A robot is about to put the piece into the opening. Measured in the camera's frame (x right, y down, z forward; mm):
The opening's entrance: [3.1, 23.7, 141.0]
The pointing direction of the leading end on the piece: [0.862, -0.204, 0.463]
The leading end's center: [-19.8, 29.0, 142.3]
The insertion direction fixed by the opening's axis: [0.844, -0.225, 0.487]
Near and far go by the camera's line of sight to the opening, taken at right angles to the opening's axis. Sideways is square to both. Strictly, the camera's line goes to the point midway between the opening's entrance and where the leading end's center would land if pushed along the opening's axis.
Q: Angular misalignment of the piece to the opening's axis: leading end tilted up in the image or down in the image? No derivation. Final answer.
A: Down
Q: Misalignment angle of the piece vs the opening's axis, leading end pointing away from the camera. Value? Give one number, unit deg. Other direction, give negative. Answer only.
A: -1
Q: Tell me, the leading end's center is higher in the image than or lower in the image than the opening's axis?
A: Higher
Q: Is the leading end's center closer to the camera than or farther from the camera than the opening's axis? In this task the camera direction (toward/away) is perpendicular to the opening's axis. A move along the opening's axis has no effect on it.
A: Farther
